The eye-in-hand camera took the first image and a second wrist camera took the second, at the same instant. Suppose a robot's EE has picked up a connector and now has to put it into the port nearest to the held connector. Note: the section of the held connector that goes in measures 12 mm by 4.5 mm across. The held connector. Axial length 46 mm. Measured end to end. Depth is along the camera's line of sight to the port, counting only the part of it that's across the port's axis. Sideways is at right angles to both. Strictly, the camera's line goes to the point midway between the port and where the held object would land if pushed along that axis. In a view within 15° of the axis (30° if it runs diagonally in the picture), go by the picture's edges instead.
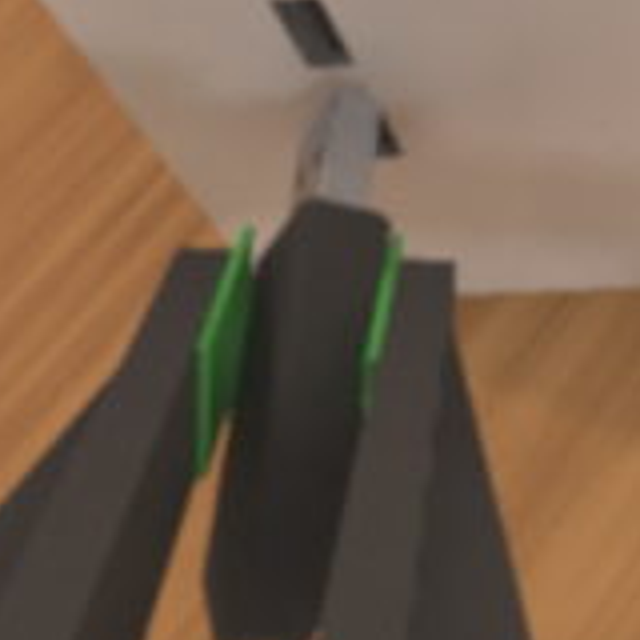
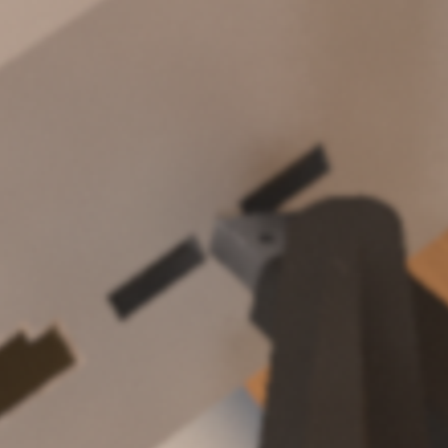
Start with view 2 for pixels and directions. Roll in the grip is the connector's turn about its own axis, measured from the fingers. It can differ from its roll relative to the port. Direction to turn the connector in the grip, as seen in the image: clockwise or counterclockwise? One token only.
counterclockwise

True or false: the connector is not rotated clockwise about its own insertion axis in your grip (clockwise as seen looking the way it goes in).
False

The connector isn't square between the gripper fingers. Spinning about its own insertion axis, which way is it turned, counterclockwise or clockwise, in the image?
clockwise

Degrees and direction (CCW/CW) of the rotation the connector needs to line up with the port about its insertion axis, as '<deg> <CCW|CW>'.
35 CCW

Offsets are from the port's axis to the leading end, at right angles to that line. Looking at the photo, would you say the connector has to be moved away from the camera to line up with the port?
Yes

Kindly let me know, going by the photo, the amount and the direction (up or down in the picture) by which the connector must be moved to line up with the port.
Up, 6.2 mm

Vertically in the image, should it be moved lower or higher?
Higher

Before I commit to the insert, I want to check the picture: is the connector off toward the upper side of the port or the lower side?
It's off toward the lower side in the picture.
